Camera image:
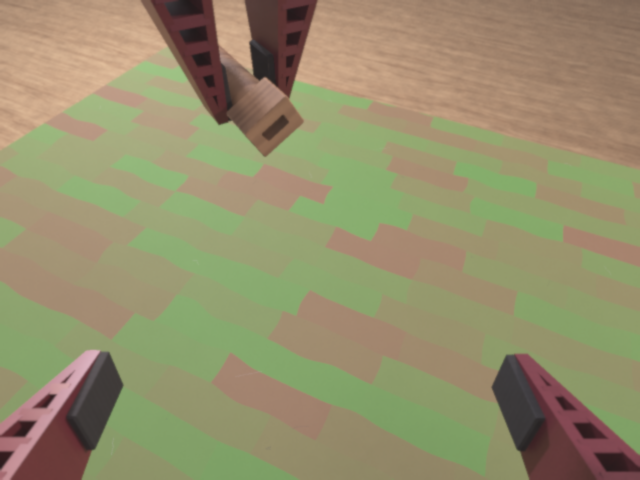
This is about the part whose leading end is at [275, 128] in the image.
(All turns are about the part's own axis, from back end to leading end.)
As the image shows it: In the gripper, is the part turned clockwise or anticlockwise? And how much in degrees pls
anticlockwise, 29°
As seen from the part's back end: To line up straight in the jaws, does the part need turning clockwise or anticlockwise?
anticlockwise
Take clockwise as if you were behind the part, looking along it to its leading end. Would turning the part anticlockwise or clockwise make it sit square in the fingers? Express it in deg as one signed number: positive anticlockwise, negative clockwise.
29
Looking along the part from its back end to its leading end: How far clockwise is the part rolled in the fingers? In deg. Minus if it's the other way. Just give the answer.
29
